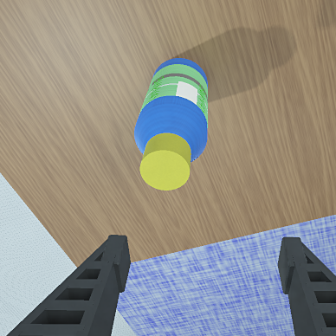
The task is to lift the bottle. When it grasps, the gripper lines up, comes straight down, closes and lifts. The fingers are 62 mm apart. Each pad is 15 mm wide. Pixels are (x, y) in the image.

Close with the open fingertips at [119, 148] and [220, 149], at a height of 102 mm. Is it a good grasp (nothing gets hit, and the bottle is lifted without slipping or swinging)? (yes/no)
yes
